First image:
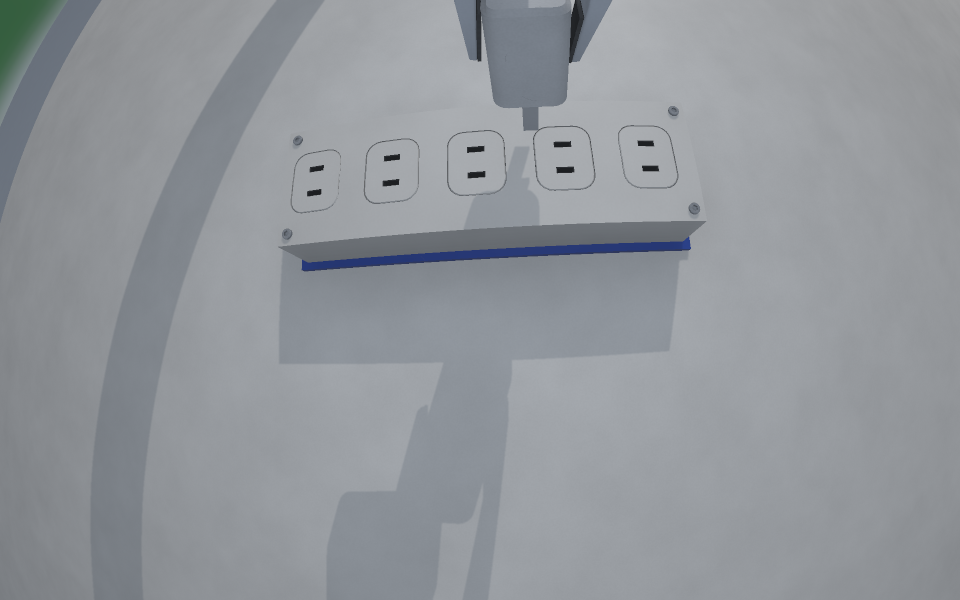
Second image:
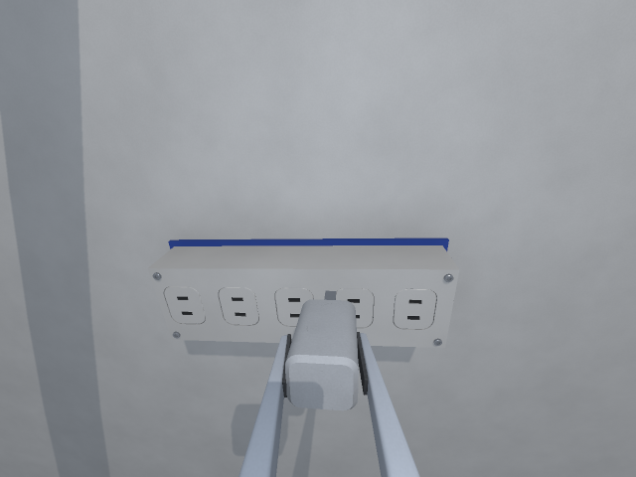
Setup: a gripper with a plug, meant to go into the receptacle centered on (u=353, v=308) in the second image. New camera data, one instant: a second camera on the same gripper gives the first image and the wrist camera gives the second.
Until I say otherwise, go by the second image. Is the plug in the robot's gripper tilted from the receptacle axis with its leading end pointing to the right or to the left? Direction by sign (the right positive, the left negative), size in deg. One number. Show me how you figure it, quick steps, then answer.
Leading end at (330, 301)
50 mm back along its center line: (324, 359)
If it were straight, that would be at (325, 372)
The difference has a component of 1.3 px to the left
At about 2.32 px/mm, that's 1.3 / 2.32 = 0.6 mm
Its back end leans asin(0.6 / 50) = 1° that way, so its leading end points to the right
So: 1
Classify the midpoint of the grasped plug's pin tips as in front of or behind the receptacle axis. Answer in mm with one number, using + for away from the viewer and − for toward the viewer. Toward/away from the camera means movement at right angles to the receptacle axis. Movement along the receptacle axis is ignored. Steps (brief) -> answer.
The second image: leading end at (330, 301), receptacle at (353, 308)
The first image: leading end at (530, 118), receptacle at (563, 156)
Let g be the gap along the axis, d the offset away from the second image's camera, and s the offset to the right in the second image
s ≈ -14.0 mm
In the second image it looks -4.5 mm out along the axis: 0.63 g + 0.78 d + 0.05 s = -4.5
In the first image it looks 14.1 mm out along the axis: 0.47 g - 0.86 d + 0.19 s = 14.1
Solving: g = 10.8 mm, d = -13.6 mm
So: -13.6
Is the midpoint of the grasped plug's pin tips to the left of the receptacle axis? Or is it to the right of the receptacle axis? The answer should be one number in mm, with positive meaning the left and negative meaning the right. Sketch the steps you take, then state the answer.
Leading end at (330, 301), receptacle at (353, 308)
Gap along the axis ≈ 10.8 mm
Pushed straight in, it lands at (331, 290)
Its miss has a component of 22.0 px to the left
Scale that way ≈ 1.57 px/mm
Offset = 22.0 / 1.57 = 14.0 mm
So: 14.0
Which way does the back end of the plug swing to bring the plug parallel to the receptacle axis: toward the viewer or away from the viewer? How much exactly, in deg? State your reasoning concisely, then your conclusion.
If it were straight, the plug would be seen about 38° from end-on
It's seen about 29° from end-on
Its back end leans 38 - 29 = 9° toward the viewer, so its leading end points away from the viewer
So: 9° away
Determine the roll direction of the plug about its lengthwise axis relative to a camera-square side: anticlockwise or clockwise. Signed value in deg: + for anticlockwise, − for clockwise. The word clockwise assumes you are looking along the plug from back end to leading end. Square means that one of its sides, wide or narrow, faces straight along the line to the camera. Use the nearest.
6
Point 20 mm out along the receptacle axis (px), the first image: (567, 133)
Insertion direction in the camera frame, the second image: [0.09, -0.41, 0.91]
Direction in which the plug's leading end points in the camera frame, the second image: [0.10, -0.28, 0.96]
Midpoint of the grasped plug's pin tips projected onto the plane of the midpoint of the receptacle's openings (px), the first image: (530, 131)
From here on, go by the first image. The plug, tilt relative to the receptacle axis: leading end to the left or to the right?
Right
